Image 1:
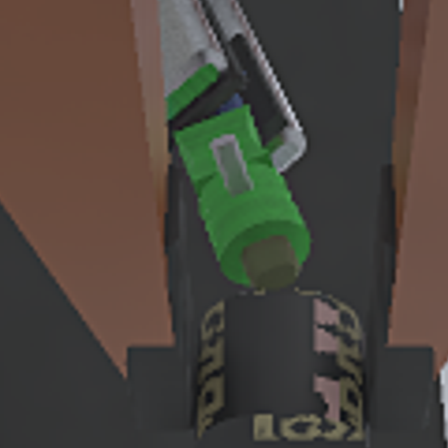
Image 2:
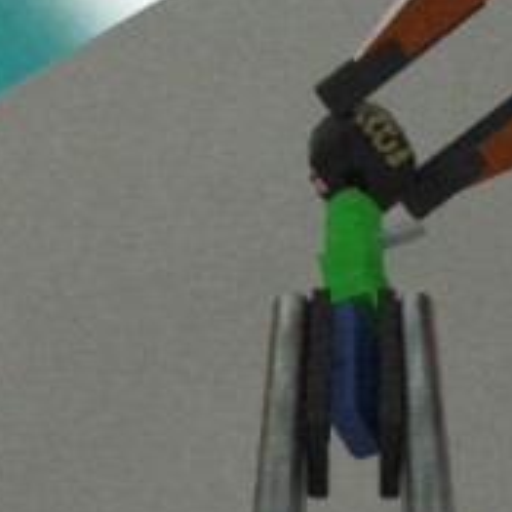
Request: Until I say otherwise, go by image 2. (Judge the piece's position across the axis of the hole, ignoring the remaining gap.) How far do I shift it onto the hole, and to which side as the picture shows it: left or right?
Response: 1.0 mm to the right
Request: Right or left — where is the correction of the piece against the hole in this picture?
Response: Right
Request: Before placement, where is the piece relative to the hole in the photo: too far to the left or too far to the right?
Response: It's too far to the left.
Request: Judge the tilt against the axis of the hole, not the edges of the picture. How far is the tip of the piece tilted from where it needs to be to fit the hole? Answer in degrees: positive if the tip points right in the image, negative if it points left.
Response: +6°
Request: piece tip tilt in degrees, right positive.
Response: 6
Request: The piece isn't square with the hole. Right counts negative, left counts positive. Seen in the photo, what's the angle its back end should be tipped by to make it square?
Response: -6°
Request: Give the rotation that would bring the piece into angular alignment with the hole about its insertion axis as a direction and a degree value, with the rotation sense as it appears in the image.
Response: anticlockwise 14 deg
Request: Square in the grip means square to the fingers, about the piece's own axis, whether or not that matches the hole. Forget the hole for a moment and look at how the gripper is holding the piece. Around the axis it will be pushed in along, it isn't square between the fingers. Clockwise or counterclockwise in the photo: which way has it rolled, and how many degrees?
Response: counterclockwise, 23 degrees
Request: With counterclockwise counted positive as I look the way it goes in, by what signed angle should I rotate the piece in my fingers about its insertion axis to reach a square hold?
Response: -23°
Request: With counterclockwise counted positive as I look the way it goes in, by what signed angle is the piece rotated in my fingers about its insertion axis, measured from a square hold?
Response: 23°
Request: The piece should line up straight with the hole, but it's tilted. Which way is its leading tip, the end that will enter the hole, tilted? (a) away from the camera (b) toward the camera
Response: b
